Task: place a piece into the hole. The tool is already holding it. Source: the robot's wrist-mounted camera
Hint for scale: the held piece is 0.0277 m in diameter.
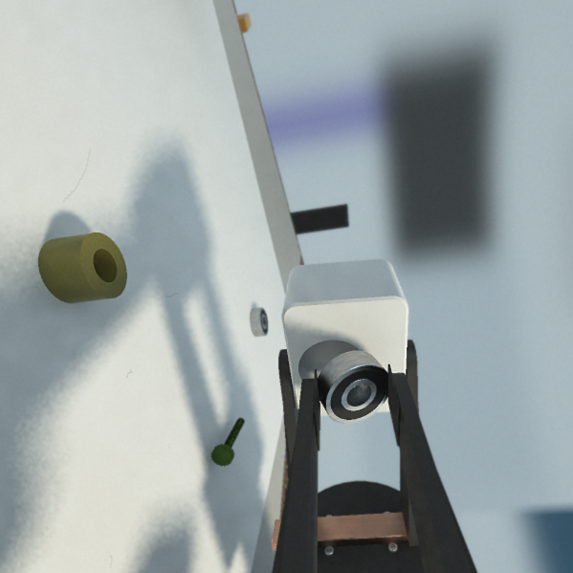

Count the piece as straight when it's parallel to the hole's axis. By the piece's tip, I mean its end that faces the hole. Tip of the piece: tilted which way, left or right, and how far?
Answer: 21° to the left
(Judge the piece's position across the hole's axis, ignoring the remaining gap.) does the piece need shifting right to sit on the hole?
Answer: no
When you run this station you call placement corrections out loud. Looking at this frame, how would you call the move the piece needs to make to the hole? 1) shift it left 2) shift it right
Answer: 1
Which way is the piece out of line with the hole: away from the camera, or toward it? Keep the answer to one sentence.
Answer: It is out of line away from the camera.
